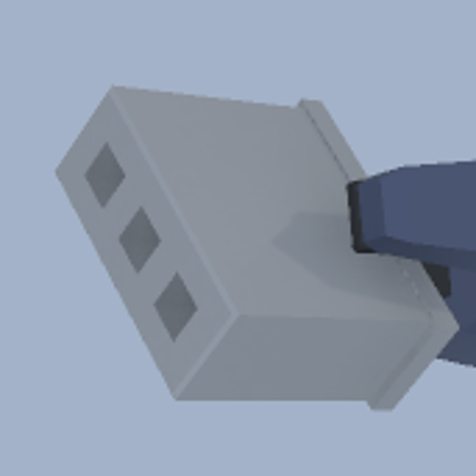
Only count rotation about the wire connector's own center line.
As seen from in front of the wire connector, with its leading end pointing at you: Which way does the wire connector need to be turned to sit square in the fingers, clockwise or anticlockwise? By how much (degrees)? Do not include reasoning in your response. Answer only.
Clockwise, 32°

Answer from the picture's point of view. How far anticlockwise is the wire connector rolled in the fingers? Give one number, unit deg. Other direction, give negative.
32

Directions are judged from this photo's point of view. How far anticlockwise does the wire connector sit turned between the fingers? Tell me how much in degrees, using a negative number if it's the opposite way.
32

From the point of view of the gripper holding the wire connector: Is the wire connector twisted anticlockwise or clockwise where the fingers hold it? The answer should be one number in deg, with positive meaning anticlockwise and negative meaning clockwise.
-32
